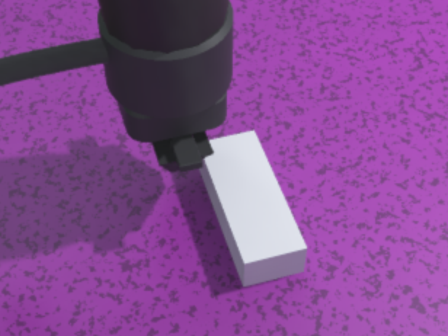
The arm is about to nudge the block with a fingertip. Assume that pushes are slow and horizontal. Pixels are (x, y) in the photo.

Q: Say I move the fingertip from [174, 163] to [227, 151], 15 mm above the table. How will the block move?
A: It slides, and turns clockwise by about 20° (seen from above).
